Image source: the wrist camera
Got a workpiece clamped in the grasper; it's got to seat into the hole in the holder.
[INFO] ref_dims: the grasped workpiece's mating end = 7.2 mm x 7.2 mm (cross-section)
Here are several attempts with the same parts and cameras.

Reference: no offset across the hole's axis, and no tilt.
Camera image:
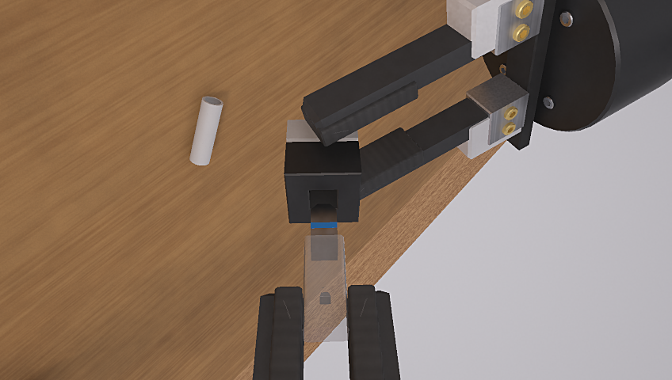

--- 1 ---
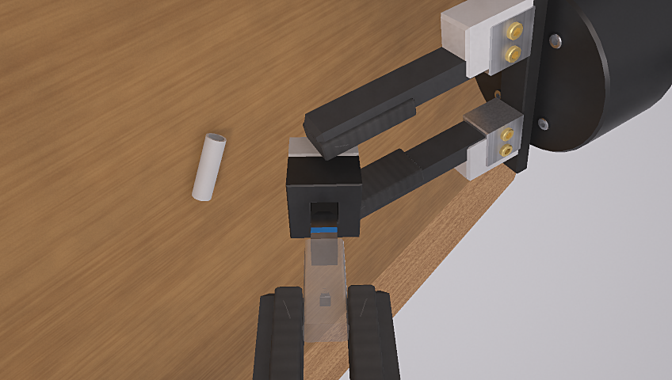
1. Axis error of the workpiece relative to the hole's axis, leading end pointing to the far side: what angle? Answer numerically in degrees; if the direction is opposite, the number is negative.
0.0

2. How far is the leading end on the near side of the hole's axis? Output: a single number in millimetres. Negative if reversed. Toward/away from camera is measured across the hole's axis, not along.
0

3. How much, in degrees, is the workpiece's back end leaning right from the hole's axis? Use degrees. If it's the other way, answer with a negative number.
0.0

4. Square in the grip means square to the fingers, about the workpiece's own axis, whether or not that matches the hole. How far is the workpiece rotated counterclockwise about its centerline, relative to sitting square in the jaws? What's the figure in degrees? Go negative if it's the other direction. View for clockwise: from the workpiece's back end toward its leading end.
0.0
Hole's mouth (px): x=324, y=213
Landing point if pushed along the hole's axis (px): x=323, y=213

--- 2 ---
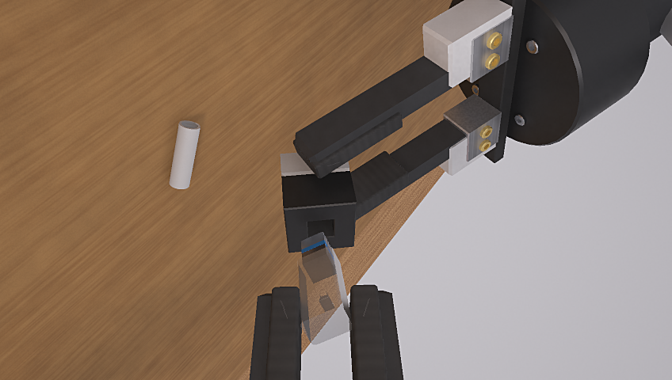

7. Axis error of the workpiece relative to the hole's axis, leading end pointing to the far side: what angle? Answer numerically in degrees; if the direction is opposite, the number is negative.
22.0

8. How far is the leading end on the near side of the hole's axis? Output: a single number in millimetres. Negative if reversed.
0

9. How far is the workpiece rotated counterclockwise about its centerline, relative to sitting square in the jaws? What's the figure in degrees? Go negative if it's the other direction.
23.2
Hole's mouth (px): x=321, y=229
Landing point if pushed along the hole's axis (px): x=315, y=230

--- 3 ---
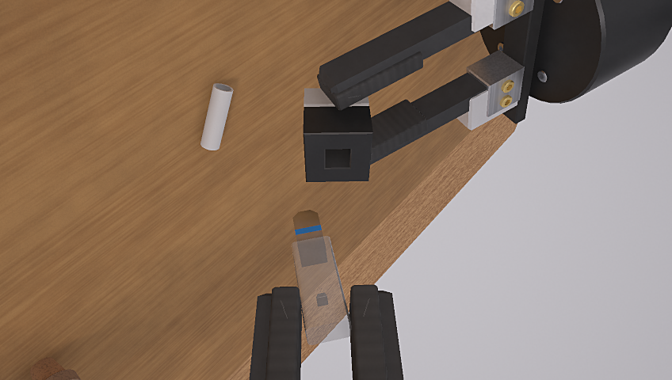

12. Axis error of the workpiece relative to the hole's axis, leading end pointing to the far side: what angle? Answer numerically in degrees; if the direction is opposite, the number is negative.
4.7

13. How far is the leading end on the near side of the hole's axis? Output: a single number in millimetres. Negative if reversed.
-1

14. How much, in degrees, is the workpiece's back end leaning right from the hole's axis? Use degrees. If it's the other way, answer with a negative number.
9.3

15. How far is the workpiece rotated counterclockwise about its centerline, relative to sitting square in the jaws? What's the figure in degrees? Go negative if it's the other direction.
4.5
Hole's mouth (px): x=337, y=159
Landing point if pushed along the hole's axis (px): x=305, y=162

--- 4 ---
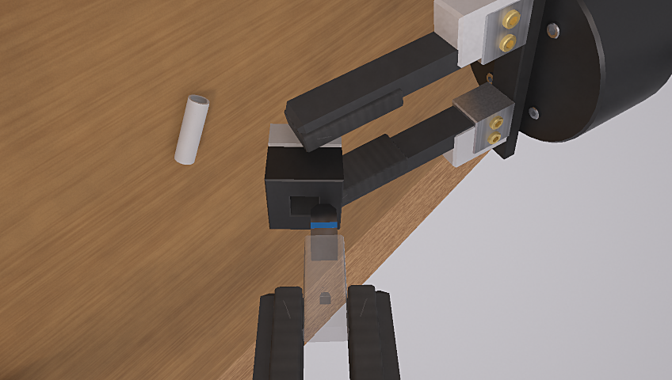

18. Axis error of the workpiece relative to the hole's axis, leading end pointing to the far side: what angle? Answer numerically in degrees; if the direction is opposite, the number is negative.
0.0

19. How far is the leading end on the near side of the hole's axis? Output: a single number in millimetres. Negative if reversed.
0

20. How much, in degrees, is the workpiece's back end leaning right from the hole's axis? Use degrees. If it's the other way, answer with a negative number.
0.0

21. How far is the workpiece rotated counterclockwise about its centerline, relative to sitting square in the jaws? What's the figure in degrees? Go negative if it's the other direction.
0.0
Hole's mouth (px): x=304, y=206
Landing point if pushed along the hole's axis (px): x=323, y=207

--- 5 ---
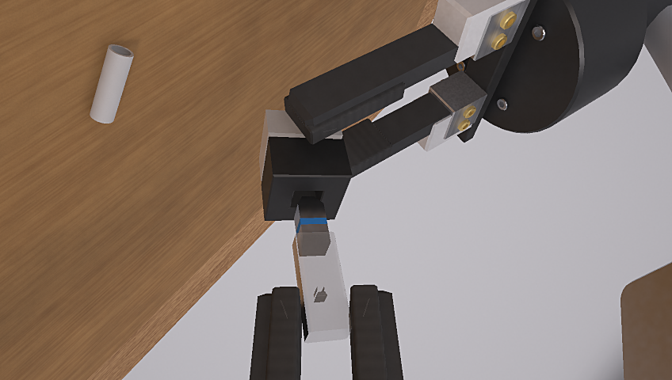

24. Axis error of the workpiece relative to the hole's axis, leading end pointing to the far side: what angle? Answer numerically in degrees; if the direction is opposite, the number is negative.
-0.2

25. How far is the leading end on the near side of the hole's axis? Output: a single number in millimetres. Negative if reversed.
0

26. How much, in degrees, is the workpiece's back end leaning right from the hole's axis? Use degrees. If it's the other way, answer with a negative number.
0.2

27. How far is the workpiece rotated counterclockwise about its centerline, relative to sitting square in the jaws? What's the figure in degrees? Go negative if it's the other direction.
-12.4
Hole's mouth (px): x=306, y=200
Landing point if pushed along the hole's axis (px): x=306, y=199

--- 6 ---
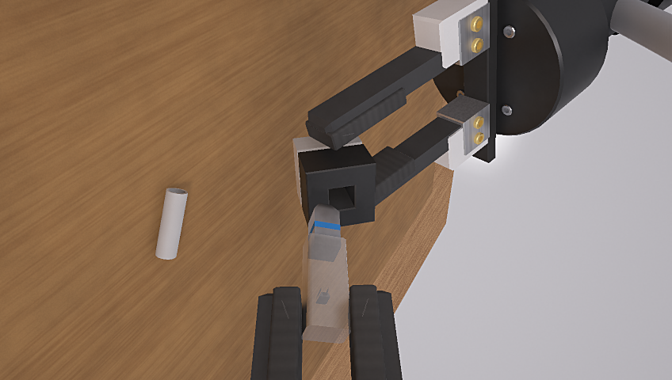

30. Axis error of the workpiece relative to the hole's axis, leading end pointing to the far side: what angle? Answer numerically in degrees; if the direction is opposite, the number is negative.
-10.9

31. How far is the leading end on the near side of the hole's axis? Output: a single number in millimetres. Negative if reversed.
5

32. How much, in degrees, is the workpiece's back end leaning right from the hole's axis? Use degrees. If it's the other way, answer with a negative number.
-15.4

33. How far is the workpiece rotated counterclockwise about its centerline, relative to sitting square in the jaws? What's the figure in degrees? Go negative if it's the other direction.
-16.2
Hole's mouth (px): x=342, y=199
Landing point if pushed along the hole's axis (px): x=318, y=195

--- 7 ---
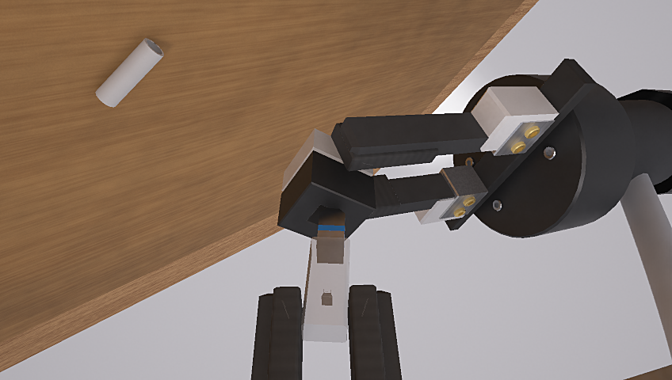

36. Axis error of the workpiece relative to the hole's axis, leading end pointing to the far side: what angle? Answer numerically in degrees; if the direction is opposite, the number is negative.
1.9

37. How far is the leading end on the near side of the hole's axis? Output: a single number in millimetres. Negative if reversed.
3

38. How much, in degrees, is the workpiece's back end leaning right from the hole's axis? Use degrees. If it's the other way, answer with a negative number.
-2.6

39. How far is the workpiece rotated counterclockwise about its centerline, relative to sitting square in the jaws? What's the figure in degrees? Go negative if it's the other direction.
0.7
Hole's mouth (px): x=325, y=218
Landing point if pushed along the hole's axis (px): x=333, y=211
